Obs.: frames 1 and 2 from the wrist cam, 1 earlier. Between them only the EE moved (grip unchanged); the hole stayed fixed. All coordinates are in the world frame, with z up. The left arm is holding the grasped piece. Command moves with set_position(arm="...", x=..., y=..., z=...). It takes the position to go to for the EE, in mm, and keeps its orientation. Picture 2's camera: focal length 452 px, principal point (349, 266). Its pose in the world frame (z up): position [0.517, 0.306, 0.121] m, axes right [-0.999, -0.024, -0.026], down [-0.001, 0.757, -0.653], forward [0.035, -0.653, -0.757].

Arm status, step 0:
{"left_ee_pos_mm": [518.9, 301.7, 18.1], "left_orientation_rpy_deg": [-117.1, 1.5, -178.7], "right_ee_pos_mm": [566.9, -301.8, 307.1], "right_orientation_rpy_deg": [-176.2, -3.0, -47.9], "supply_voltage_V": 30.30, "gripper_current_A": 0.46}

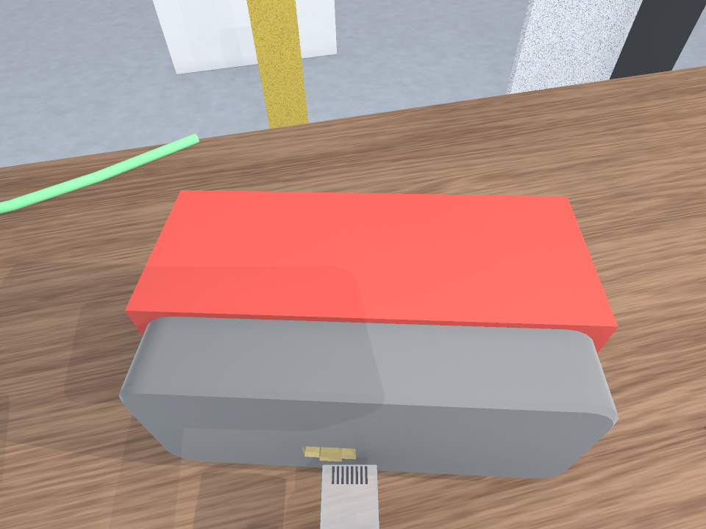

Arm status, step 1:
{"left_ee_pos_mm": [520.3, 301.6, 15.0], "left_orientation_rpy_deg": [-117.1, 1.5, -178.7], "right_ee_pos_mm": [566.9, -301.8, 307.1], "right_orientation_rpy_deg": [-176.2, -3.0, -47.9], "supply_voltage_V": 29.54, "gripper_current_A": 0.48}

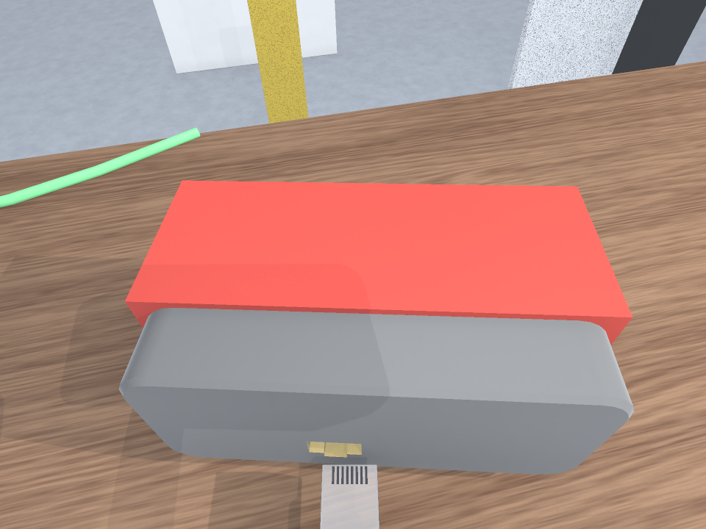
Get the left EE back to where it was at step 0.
set_position(arm="left", x=518.9, y=301.7, z=18.1)
